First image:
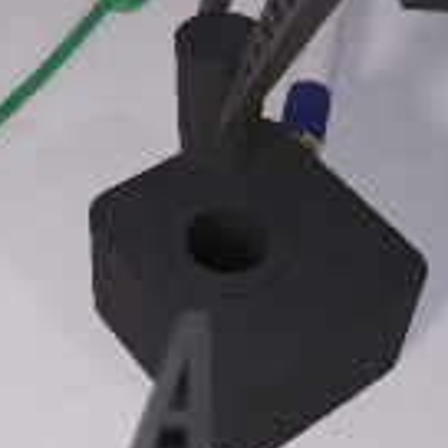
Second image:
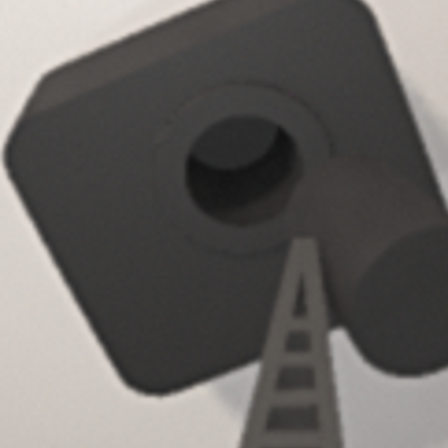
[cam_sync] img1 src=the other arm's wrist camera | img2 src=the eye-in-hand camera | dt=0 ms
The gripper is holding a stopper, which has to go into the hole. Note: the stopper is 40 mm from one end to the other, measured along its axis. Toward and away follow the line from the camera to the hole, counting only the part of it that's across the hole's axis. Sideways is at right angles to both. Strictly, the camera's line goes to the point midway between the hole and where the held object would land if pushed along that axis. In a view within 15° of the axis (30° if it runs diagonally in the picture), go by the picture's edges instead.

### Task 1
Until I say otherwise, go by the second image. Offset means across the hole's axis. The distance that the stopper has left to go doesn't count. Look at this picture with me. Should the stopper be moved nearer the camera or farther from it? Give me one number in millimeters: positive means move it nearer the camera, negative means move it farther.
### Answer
+7.2 mm

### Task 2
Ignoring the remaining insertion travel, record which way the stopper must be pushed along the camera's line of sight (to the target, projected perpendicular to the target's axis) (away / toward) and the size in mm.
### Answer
Toward, 7.2 mm

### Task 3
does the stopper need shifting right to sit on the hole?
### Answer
no

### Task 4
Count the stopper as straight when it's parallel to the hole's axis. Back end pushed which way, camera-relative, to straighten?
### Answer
Toward the camera.

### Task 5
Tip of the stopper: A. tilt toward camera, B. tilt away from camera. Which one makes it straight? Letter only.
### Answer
B

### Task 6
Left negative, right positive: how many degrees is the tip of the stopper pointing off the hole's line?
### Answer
-7°

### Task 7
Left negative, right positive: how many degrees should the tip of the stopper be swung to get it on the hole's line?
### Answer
7°

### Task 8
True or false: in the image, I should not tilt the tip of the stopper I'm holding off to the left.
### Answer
True
